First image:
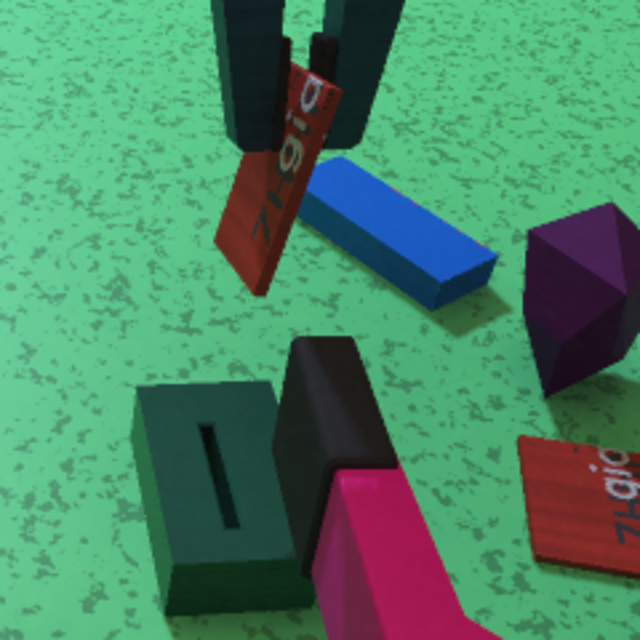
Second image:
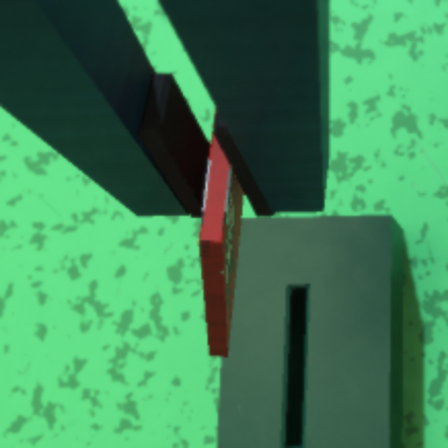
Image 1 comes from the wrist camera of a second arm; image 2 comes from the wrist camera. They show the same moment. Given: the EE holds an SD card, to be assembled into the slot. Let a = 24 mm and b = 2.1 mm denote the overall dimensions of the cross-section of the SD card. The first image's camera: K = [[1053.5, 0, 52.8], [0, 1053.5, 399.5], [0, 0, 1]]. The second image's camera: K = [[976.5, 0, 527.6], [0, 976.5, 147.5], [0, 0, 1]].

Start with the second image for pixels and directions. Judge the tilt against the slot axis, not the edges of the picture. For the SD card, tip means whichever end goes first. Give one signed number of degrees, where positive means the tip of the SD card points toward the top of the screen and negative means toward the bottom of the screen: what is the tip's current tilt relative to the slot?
-16

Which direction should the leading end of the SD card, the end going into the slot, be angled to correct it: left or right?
right

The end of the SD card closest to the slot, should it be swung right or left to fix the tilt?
It should be swung right.

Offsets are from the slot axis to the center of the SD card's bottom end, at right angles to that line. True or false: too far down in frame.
False

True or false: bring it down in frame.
True

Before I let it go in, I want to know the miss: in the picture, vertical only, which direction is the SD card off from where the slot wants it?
Up
